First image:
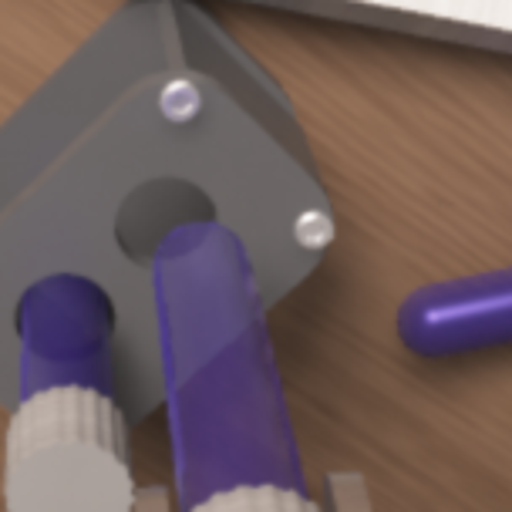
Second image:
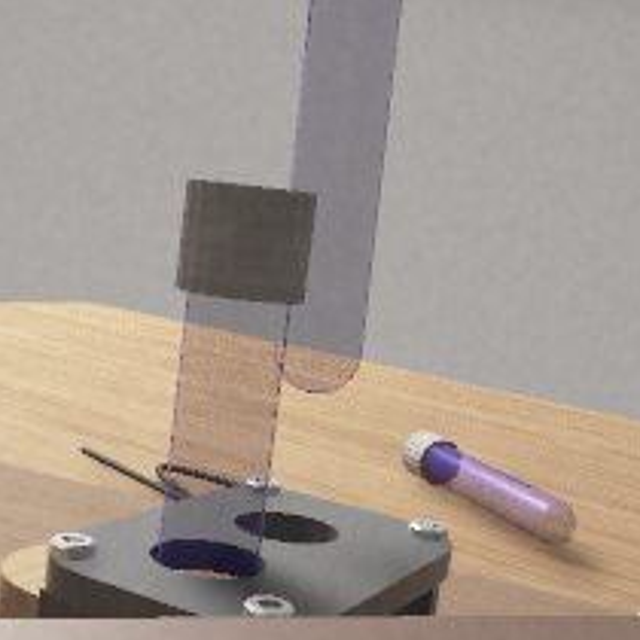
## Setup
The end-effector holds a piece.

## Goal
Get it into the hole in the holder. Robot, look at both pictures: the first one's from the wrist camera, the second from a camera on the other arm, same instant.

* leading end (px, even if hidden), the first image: (198, 251)
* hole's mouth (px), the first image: (166, 225)
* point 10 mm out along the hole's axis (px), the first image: (170, 253)
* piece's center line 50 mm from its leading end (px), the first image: (230, 425)
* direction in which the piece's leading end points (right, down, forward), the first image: [-0.04, -0.49, 0.87]
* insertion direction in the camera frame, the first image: [-0.05, -0.52, 0.85]
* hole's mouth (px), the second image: (287, 527)
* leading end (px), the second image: (313, 392)
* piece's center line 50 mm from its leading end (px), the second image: (348, 68)
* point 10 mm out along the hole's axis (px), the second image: (295, 463)
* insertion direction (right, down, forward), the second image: [-0.12, 0.99, 0.12]
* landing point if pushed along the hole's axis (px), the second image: (297, 518)
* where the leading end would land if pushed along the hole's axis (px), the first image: (187, 194)
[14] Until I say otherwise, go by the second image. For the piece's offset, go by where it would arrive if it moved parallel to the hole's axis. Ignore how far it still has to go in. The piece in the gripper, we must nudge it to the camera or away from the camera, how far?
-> To the camera, 5.9 mm.
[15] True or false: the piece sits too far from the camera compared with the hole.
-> True
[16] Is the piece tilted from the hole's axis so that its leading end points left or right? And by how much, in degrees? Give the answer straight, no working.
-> right, 1.1°
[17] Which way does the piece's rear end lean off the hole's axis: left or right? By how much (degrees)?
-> left, 1.1°
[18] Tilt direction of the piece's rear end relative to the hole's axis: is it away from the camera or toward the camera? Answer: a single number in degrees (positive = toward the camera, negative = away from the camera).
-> -1.3
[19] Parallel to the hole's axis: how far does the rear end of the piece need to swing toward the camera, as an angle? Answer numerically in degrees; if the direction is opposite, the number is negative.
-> +1.3
